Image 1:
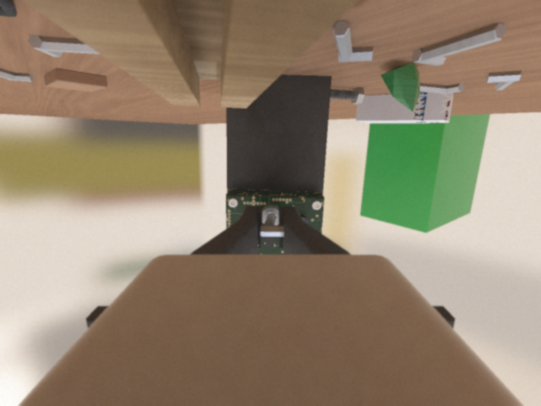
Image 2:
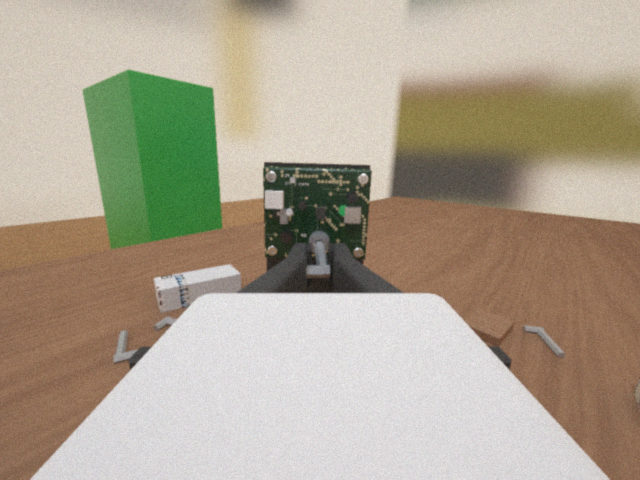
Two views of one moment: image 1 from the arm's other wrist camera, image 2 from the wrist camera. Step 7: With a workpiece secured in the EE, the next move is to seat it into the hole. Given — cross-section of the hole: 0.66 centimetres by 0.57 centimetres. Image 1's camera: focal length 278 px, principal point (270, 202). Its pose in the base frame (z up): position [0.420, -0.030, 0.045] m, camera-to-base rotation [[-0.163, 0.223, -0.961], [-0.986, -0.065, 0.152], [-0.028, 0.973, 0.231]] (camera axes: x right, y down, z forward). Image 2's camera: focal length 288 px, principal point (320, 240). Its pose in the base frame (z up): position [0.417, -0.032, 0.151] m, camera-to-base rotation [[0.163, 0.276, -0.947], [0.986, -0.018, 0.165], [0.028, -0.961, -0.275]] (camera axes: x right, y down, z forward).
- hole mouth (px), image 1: (271, 217)
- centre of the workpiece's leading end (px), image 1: (271, 218)
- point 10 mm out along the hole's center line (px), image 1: (271, 221)
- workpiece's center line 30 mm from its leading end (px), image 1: (267, 228)
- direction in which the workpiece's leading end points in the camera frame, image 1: [0.06, -0.13, 0.99]
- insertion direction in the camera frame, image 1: [0.01, -0.23, 0.97]
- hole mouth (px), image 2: (319, 244)
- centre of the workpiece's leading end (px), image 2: (319, 245)
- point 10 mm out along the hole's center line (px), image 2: (319, 249)
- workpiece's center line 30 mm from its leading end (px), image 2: (322, 266)
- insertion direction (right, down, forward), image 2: [-0.01, -0.28, 0.96]
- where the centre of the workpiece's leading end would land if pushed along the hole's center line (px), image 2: (319, 244)
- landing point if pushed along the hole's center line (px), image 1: (271, 217)
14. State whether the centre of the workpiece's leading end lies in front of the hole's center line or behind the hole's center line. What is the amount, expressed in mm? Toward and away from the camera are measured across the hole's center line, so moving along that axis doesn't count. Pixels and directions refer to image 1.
0 mm
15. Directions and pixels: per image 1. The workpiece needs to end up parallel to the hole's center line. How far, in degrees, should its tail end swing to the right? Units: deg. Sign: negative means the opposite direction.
3
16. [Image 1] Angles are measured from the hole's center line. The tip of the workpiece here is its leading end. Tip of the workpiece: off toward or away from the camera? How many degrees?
Away, 6°
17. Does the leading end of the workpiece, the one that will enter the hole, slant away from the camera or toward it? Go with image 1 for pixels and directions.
away
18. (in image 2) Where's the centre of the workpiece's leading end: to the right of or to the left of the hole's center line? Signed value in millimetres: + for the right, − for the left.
0
